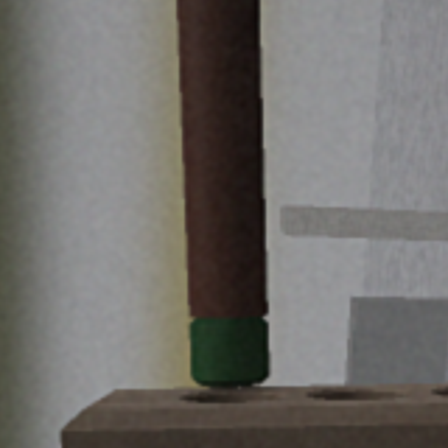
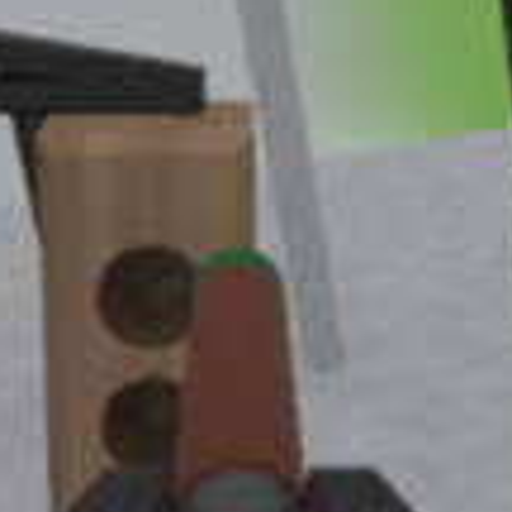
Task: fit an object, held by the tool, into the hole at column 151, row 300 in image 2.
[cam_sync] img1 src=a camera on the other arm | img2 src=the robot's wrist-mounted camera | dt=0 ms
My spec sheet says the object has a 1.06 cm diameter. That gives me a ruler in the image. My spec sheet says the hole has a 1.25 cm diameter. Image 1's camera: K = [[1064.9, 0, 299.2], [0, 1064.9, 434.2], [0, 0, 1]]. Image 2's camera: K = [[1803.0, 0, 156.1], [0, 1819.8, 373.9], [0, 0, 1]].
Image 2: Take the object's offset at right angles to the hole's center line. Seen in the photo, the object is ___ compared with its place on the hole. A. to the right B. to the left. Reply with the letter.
A
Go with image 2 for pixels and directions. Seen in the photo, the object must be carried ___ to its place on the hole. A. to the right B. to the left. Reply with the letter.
B
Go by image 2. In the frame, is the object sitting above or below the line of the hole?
Above
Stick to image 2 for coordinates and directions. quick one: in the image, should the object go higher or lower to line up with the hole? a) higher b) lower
b
